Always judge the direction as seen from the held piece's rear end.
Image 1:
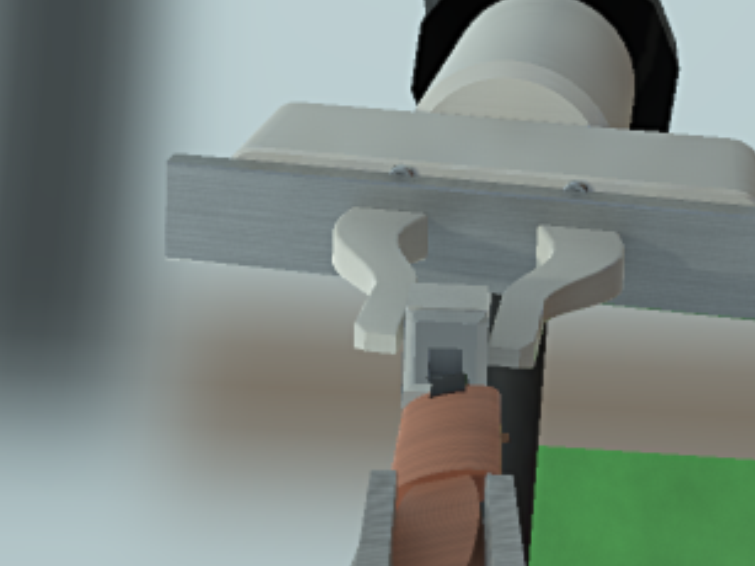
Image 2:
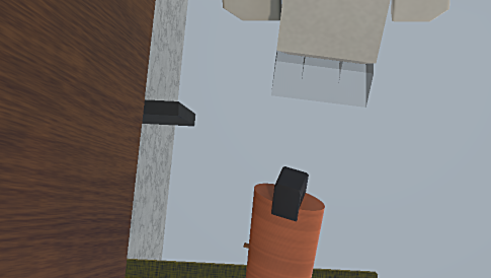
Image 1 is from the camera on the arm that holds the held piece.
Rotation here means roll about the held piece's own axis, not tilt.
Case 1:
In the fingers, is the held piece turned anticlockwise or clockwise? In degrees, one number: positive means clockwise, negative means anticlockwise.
-13
